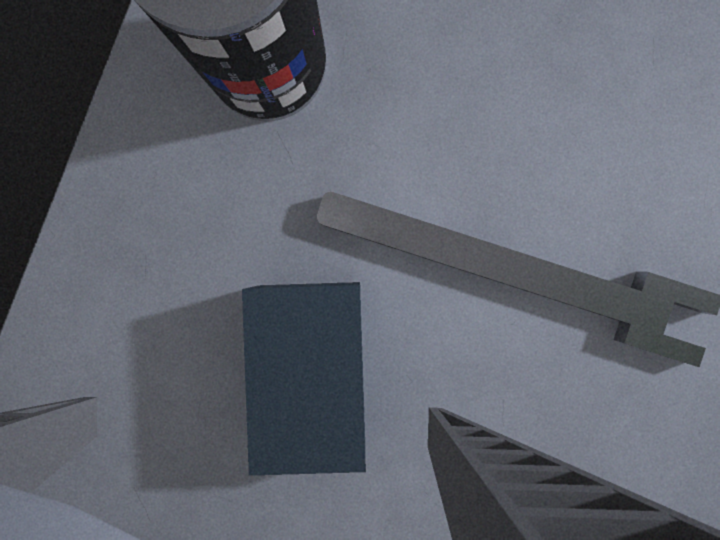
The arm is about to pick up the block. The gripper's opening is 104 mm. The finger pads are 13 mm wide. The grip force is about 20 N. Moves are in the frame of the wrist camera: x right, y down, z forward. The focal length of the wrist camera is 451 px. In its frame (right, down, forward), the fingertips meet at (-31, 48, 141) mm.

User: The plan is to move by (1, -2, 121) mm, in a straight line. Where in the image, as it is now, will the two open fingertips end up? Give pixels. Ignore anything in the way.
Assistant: (219, 345) and (397, 351)

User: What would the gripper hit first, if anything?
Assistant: Nothing
